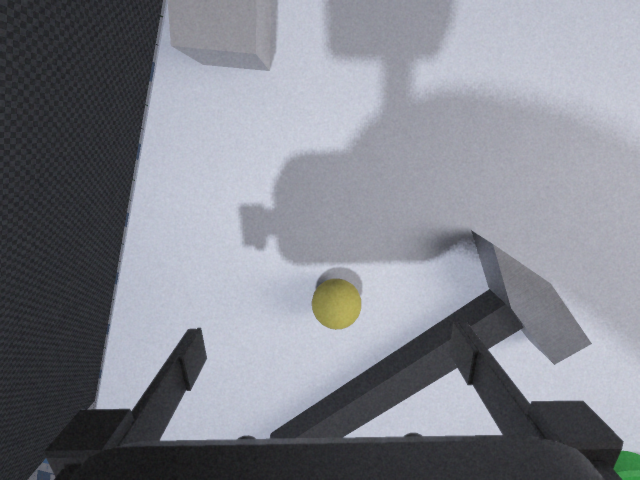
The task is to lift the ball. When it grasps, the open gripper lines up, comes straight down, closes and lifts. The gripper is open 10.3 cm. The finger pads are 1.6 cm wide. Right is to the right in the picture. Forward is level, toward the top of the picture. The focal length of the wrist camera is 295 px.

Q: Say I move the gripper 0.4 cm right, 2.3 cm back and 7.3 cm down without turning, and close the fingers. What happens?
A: It's held firmly, and lifts cleanly.

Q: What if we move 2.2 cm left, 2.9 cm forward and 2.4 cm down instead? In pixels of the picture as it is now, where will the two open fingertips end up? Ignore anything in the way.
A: [169, 257] and [391, 252]

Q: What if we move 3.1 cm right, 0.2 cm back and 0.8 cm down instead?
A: [280, 334] and [511, 329]

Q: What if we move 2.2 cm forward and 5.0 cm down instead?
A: [232, 250] and [419, 245]

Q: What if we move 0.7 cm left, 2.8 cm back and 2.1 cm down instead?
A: [214, 361] and [413, 357]
